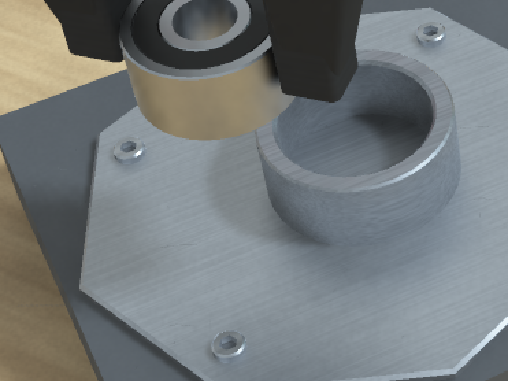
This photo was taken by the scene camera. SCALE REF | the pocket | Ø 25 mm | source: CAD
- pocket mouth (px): x=354, y=116
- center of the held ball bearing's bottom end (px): x=219, y=80
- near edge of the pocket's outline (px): x=367, y=171
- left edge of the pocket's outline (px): x=276, y=132
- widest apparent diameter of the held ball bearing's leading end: 170 px
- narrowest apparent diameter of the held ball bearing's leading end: 113 px
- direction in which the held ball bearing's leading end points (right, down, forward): [0.06, 0.71, 0.70]
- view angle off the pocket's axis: 46°
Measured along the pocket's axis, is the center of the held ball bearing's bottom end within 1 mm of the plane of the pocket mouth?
no
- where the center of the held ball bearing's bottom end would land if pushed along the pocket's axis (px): x=247, y=196
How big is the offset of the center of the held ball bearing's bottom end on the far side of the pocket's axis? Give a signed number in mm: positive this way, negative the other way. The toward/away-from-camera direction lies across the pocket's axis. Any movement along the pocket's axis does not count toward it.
-12
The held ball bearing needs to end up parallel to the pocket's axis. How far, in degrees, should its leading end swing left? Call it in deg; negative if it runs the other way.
0
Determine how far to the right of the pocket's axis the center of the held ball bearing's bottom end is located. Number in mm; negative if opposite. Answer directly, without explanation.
-19
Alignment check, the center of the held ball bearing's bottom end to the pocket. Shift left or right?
right
